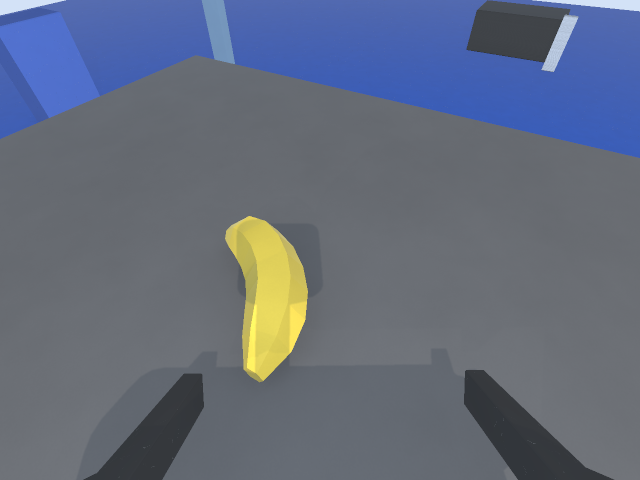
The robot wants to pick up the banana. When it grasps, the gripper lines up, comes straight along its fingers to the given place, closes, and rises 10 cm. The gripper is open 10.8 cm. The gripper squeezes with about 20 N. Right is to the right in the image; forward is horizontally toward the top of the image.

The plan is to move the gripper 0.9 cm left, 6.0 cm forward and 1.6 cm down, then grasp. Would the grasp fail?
No

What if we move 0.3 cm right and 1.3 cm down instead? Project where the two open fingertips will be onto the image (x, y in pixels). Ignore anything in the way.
(217, 402) and (462, 399)

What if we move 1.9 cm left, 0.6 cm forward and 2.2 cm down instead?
(178, 396) and (406, 393)

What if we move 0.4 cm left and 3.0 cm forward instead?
(209, 326) and (437, 323)
